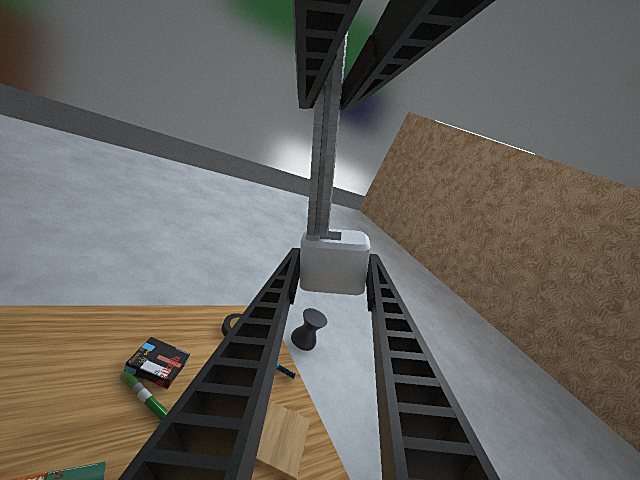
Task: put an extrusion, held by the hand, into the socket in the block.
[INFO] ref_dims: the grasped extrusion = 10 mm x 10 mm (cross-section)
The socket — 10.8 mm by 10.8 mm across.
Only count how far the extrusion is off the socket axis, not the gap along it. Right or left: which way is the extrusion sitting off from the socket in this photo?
left
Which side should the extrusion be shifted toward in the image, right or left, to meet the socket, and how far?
Right, 6.3 mm
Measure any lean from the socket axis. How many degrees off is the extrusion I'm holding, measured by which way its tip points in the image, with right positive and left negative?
-2°
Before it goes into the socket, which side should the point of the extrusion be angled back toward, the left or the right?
It should be angled back toward the right.
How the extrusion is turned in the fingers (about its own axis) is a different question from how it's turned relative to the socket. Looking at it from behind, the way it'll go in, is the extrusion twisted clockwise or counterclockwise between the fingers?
clockwise
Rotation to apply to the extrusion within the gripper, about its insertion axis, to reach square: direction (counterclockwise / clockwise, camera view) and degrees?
counterclockwise, 22°
